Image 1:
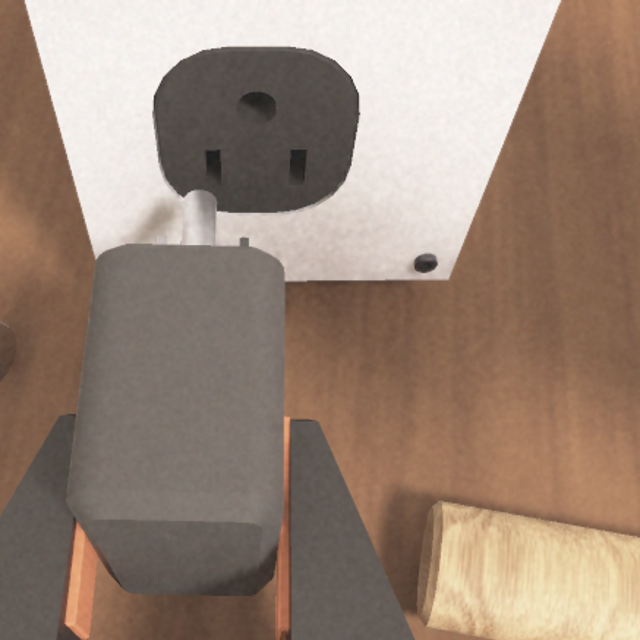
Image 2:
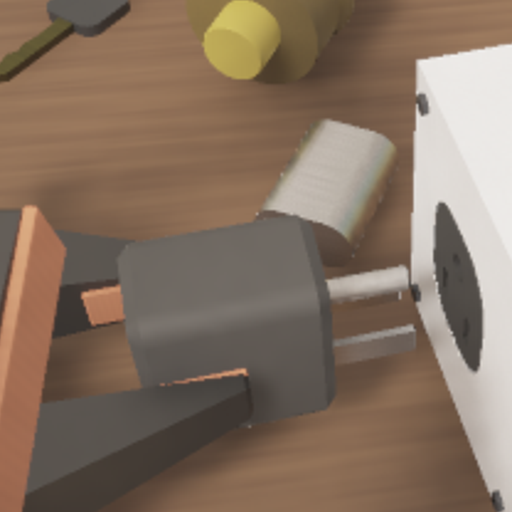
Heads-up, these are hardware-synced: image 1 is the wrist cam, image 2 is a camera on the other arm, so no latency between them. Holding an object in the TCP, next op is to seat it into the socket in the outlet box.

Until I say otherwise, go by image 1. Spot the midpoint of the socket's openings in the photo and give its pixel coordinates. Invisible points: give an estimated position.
[255, 141]

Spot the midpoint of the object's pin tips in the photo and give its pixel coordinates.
[202, 226]

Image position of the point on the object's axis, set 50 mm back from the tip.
[184, 543]

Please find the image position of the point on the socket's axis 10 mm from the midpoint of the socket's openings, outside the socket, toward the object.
[257, 196]

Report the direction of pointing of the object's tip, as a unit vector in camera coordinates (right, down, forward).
[0.02, -0.92, 0.40]

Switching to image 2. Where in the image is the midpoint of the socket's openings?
[456, 288]

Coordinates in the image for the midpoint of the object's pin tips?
[407, 296]

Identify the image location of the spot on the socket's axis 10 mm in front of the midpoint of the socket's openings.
[405, 300]

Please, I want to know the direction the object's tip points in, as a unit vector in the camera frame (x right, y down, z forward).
[0.96, -0.18, 0.20]

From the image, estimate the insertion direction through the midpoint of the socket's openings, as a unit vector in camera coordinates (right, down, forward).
[0.95, -0.21, 0.23]

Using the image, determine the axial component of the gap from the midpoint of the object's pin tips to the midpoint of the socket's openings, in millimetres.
7 mm

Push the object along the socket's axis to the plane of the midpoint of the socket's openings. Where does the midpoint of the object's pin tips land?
[441, 288]

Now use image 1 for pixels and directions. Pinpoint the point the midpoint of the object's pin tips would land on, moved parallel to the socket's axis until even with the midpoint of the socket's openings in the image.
[202, 190]

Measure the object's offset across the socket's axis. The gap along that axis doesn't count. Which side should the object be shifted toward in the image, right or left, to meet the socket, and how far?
Right, 8 mm

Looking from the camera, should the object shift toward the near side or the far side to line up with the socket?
Near side

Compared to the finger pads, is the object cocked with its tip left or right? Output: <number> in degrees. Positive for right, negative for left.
0.0

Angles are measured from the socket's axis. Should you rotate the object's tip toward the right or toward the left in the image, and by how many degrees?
Toward the left, 2.4°

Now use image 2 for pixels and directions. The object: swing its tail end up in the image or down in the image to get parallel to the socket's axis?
down

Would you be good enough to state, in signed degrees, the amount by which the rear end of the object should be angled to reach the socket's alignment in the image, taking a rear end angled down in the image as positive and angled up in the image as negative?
+1.9°
